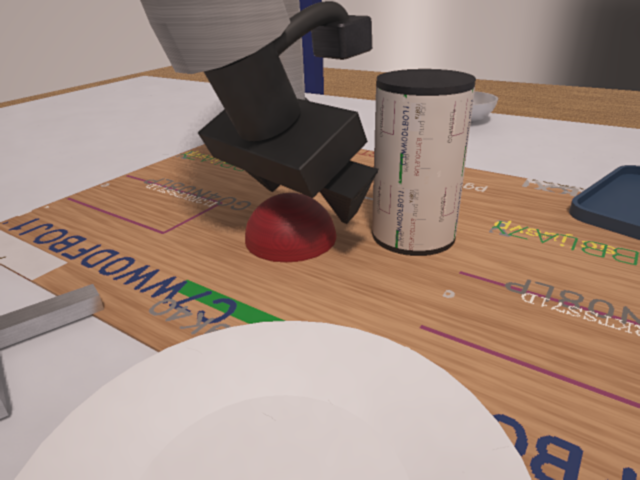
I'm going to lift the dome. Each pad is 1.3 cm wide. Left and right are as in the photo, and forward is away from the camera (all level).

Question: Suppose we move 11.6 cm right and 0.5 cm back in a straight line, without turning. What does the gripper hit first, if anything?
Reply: The can
